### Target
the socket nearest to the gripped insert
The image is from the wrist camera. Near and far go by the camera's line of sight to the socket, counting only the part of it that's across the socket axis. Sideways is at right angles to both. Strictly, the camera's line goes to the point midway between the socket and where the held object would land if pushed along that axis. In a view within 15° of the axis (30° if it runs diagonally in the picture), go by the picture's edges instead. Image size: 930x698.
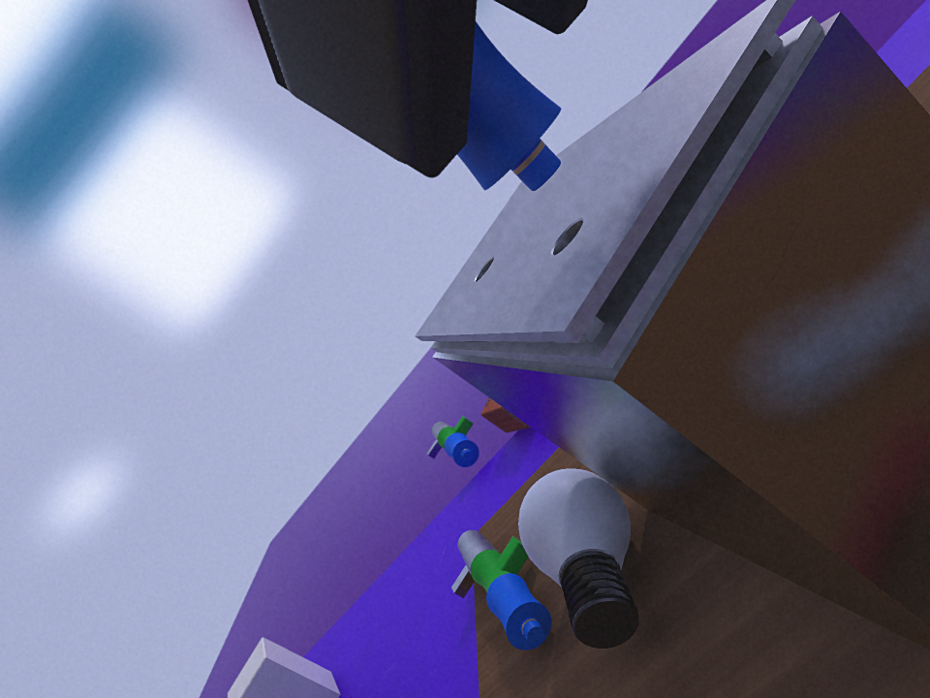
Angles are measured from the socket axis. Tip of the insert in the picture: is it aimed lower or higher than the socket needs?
lower
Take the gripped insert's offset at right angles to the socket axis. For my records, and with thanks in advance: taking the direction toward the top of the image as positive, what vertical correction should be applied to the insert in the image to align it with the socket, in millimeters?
-5 mm
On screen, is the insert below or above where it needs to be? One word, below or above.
above
